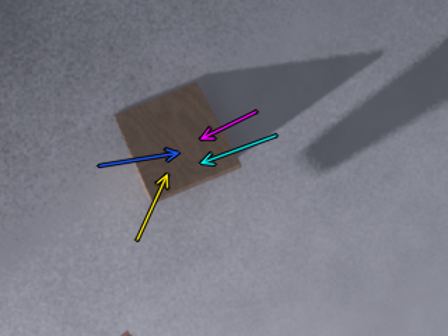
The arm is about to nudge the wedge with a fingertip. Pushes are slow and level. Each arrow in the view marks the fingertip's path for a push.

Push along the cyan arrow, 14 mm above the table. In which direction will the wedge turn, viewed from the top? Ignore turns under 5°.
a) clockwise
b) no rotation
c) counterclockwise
a
